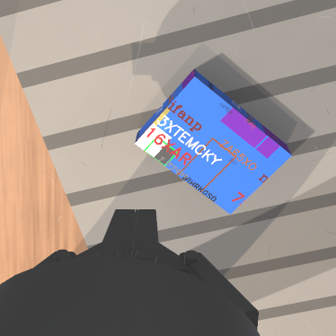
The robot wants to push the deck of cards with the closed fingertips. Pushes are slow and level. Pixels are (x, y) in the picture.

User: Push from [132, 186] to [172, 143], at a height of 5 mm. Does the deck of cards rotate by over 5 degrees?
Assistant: Yes
